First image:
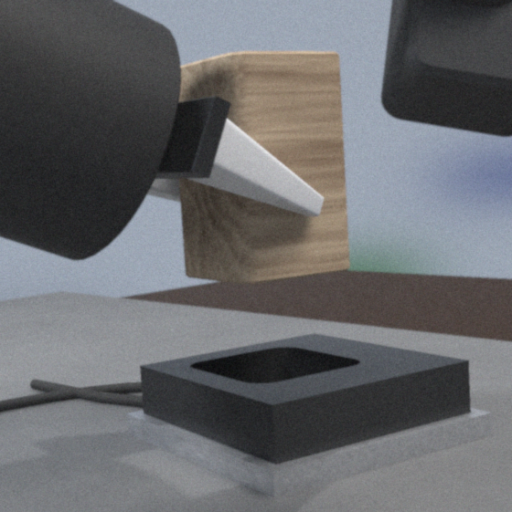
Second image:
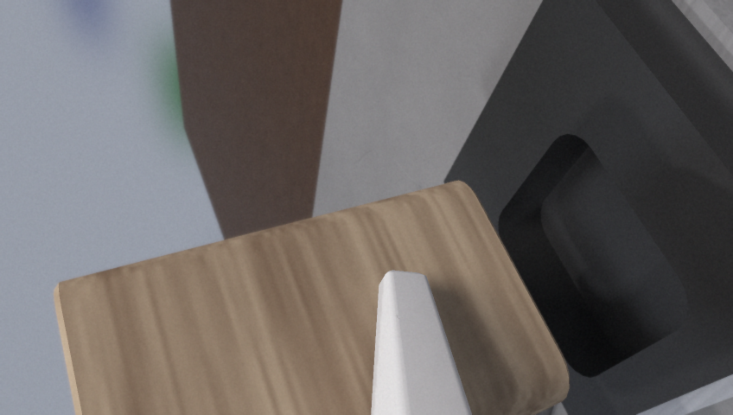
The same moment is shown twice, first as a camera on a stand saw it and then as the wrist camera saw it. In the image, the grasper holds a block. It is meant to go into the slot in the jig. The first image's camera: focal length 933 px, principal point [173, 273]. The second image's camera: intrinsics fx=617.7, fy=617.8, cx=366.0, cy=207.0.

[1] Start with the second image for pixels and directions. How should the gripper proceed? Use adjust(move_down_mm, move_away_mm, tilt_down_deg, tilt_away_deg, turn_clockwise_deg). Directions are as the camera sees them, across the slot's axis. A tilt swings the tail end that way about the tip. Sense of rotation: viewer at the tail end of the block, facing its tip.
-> adjust(-3.7, 7.3, 0, 0, -1)
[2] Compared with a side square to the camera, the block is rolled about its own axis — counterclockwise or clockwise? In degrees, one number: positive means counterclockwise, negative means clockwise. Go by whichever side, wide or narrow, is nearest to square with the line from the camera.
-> 12.1
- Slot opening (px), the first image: [273, 363]
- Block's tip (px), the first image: [266, 273]
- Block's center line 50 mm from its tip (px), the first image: [257, 130]
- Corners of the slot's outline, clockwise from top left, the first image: [181, 365], [286, 345], [370, 362], [258, 386]
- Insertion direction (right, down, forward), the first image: [0.07, 0.99, 0.11]
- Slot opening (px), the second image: [575, 261]
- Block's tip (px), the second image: [475, 313]
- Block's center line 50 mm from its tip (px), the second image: [240, 395]
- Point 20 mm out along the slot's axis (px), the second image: [506, 284]
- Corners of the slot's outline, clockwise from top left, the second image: [570, 118], [704, 315], [579, 385], [490, 225]
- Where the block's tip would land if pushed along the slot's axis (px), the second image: [600, 269]
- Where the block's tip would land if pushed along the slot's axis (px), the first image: [271, 368]
